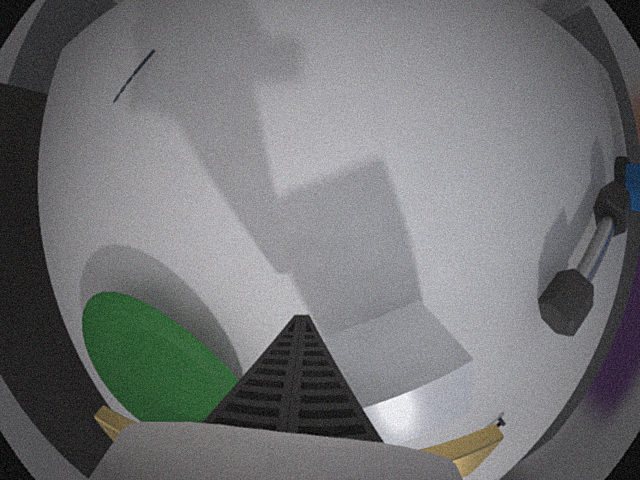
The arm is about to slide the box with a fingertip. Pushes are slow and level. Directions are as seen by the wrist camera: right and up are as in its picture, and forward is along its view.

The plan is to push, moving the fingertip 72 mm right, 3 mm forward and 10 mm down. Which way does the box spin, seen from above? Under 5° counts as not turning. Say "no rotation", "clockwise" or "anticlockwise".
clockwise

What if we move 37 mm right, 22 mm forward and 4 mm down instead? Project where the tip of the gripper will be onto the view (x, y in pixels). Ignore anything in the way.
[363, 316]

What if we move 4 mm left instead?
[294, 323]
